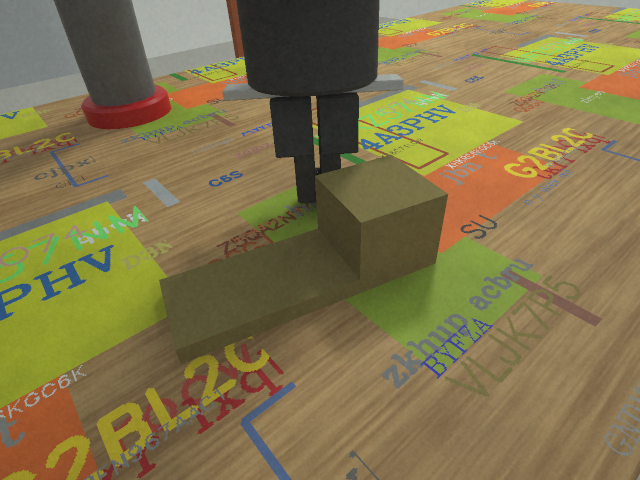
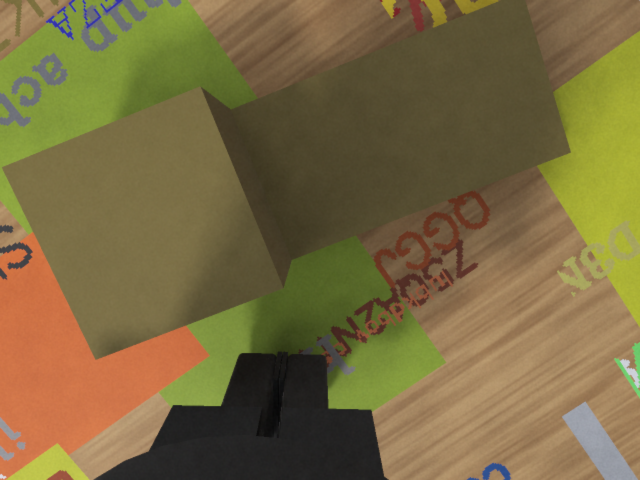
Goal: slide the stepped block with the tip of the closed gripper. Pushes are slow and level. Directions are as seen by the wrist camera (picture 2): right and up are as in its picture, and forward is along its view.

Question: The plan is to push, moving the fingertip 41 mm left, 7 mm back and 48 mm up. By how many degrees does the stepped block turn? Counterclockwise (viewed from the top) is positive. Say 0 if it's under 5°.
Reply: -29
